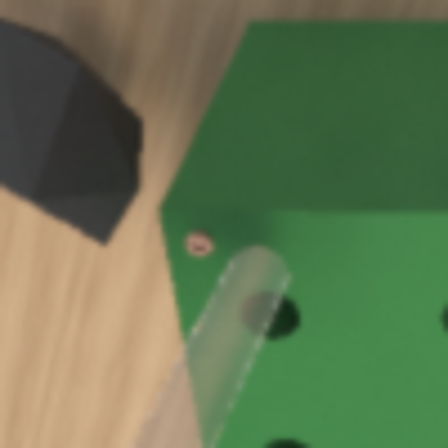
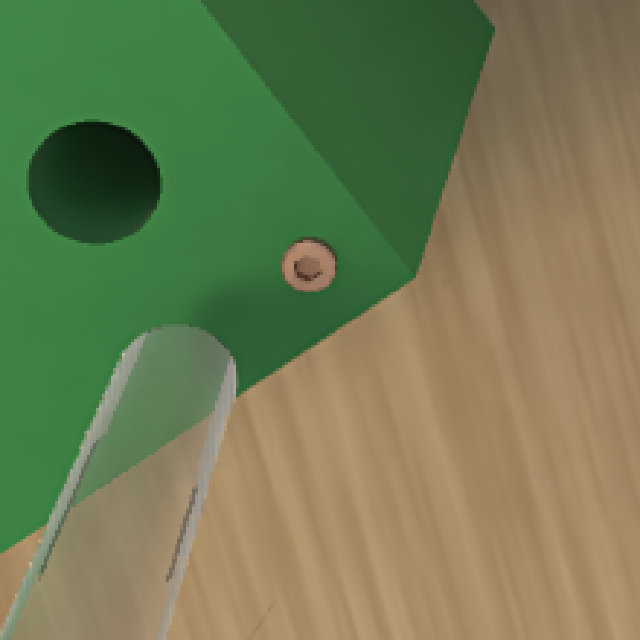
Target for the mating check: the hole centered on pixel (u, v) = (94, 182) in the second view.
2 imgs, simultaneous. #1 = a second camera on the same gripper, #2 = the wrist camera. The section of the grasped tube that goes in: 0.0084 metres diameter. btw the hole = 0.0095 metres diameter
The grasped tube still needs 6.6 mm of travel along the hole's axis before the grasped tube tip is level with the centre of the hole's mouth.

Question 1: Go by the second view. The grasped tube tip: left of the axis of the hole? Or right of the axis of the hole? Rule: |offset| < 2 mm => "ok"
Right
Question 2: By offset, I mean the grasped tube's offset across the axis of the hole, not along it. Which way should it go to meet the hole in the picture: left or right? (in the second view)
Left
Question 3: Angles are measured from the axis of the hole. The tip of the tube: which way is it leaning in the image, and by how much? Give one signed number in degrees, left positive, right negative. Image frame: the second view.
5°
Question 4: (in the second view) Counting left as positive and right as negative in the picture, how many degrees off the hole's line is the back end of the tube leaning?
-5°
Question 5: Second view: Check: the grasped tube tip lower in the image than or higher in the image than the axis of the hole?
Lower
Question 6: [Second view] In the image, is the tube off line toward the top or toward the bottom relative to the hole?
Toward the bottom
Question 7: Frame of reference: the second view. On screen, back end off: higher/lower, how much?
Higher, 3°
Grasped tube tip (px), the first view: (260, 268)
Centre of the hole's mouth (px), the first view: (269, 315)
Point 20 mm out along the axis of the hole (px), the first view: (243, 409)
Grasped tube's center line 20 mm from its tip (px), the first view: (214, 363)
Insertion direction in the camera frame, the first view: [0.04, -0.53, 0.85]
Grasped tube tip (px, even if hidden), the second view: (177, 376)
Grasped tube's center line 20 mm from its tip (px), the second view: (133, 498)
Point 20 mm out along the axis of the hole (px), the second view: (11, 289)
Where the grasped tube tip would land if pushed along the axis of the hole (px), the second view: (197, 338)
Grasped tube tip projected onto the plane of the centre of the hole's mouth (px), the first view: (269, 241)
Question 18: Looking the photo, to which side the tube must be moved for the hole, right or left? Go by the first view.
Right
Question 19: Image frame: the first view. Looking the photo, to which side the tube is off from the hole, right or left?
Left
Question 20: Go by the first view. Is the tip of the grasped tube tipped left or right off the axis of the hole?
Right
